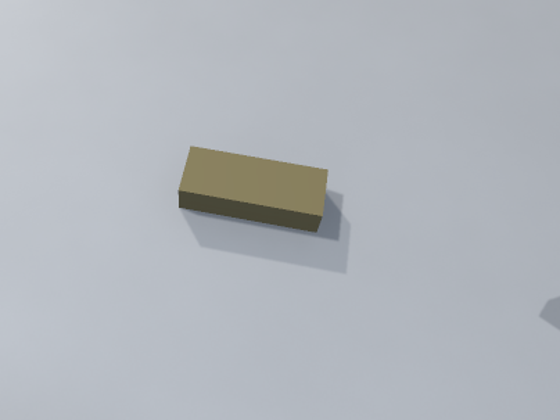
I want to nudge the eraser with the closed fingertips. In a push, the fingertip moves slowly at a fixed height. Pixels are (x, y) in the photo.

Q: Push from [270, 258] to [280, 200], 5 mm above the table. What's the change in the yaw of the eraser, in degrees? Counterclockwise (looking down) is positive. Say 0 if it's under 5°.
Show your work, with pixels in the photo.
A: In the photo, it goes mostly up.
The center of mass is at [252, 188].
The push's line passes right of the center of mass.
Pushing up, right of the center of mass, turns it counterclockwise.
Answer: 27
